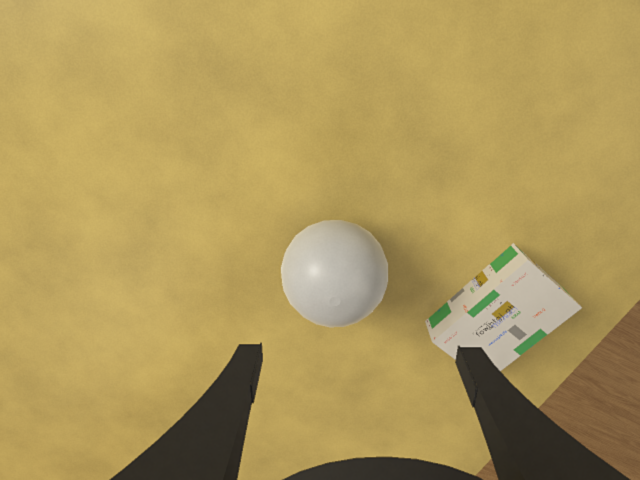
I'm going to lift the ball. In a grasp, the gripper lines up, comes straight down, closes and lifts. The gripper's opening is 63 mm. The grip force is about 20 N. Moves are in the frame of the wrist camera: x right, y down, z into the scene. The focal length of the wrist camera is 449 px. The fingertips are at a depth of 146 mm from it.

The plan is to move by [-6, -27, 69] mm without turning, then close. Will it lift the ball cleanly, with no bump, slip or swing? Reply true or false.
false

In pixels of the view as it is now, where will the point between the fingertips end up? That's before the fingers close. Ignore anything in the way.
[333, 260]

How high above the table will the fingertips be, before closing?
45 mm

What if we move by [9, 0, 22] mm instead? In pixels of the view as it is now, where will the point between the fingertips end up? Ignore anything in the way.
[378, 337]

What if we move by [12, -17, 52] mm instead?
[376, 284]

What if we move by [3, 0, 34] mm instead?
[359, 332]

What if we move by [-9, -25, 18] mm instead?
[329, 270]

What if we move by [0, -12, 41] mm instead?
[350, 299]

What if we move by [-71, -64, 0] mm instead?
[139, 155]

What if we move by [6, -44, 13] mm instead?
[373, 220]

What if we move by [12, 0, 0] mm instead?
[396, 352]
